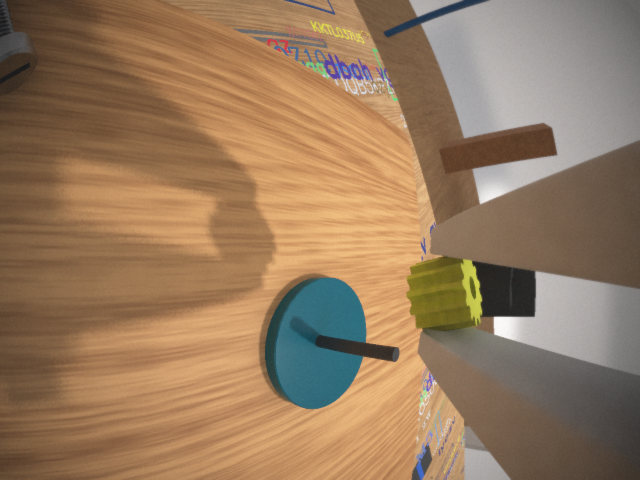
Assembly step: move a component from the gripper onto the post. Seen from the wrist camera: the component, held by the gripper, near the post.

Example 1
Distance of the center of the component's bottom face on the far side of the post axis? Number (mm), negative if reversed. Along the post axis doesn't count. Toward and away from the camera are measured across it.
-11.3

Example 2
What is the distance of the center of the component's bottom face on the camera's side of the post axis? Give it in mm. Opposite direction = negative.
11.3

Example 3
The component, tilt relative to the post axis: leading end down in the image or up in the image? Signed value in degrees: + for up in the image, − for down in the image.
-11

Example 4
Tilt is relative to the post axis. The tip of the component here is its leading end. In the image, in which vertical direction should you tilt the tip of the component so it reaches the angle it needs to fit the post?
Up
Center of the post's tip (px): (396, 354)
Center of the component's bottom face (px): (422, 298)
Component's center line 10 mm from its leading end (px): (452, 292)
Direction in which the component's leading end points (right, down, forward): [-0.72, 0.26, 0.64]
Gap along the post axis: 12.4 mm
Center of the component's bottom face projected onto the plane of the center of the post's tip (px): (387, 297)
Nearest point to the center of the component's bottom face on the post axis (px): (428, 358)
